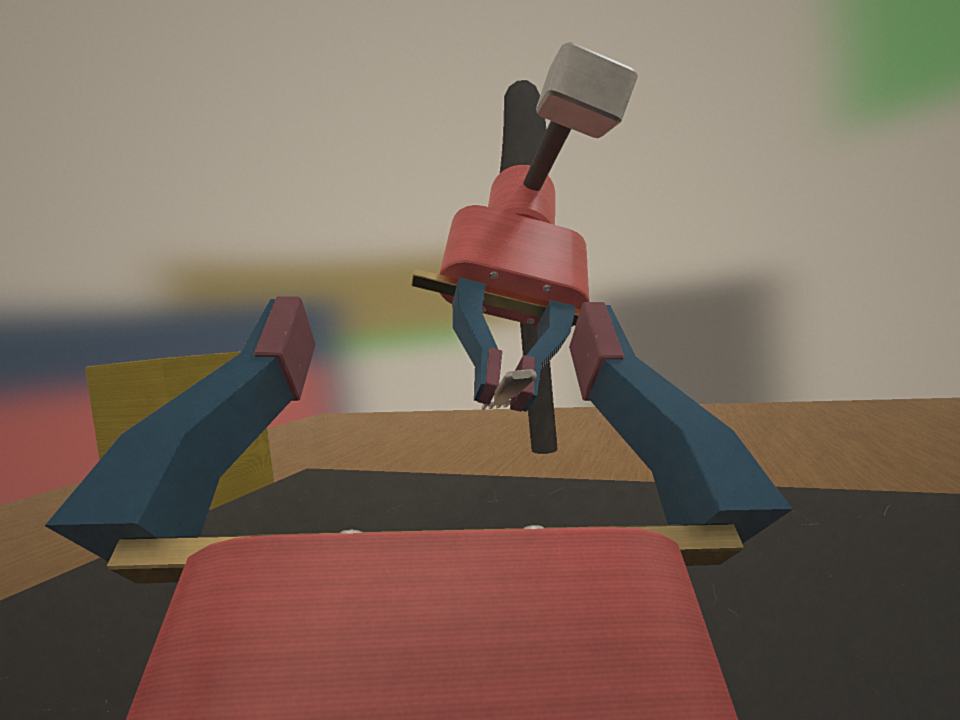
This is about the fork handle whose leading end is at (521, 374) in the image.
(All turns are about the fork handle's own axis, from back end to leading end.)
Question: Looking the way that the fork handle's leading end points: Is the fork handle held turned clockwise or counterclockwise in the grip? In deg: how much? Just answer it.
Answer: Clockwise, 17.6°

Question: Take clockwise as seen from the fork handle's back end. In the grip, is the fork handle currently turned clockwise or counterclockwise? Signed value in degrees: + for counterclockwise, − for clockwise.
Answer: -17.6
